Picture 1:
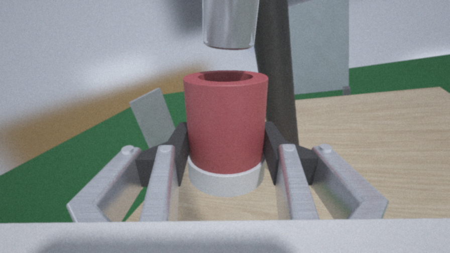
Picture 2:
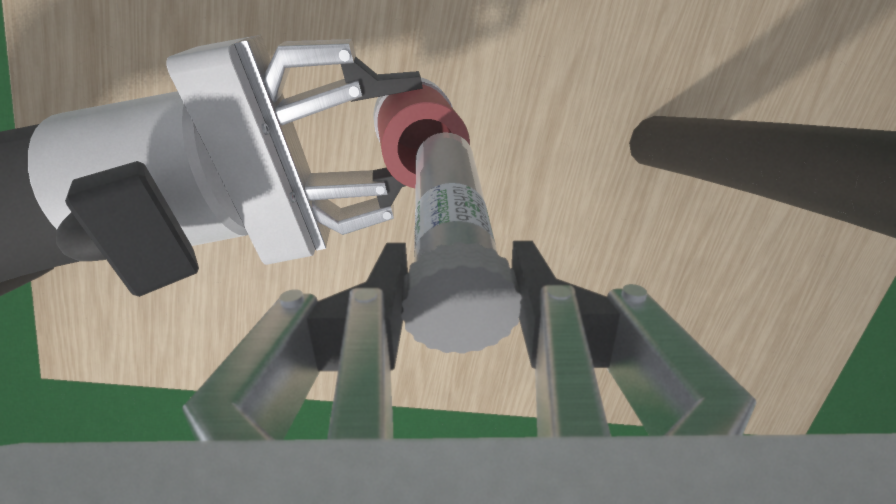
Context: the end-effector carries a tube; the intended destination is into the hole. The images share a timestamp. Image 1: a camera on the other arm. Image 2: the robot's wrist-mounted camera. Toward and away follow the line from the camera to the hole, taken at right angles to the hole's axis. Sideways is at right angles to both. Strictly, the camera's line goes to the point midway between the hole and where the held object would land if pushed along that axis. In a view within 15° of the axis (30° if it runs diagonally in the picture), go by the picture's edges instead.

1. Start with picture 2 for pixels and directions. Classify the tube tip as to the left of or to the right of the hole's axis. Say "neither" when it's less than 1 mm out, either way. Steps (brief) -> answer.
Tip at [444, 159], hole at [426, 148]
Gap along the axis ≈ 13.3 mm
Pushed straight in, it lands at [439, 149]
Its miss has a component of 11.1 px to the right
Scale that way ≈ 2.29 px/mm
Offset = 11.1 / 2.29 = 4.8 mm
Final answer: right
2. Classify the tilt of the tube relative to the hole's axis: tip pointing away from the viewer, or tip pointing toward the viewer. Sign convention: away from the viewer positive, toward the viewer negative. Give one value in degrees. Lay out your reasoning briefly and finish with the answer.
If it were straight, the tube would be seen about 22° from end-on
It's seen about 24° from end-on
Its tail end leans 24 - 22 = 2° away from the viewer, so its tip points toward the viewer
Final answer: -2
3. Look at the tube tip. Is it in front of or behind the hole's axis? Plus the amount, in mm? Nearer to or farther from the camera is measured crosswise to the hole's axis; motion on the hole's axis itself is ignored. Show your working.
Picture 2: tip at [444, 159], hole at [426, 148]
Picture 1: tip at [228, 45], hole at [225, 76]
Let g be the gap along the axis, d the offset away from picture 2's camera, and s the offset to the right in picture 2
s ≈ 4.8 mm
In picture 2 it looks 7.1 mm out along the axis: 0.34 g + 0.94 d - 0.04 s = 7.1
In picture 1 it looks 14.1 mm out along the axis: 0.99 g + 0.05 d + 0.17 s = 14.1
Solving: g = 13.3 mm, d = 3.0 mm
Final answer: behind, 3.0 mm
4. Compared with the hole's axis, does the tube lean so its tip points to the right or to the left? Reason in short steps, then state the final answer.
Tip at [444, 159]
50 mm back along its center line: [452, 225]
If it were straight, that would be at [473, 213]
The difference has a component of 24.3 px to the left
At about 3.17 px/mm, that's 24.3 / 3.17 = 7.7 mm
Its tail end leans asin(7.7 / 50) = 9° that way, so its tip points to the right
Final answer: right
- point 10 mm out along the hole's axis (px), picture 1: [225, 53]
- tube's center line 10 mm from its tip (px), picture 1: [229, 21]
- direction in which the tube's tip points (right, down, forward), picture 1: [-0.05, 0.85, 0.52]
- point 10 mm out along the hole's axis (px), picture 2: [430, 156]
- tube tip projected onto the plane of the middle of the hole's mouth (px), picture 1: [228, 74]
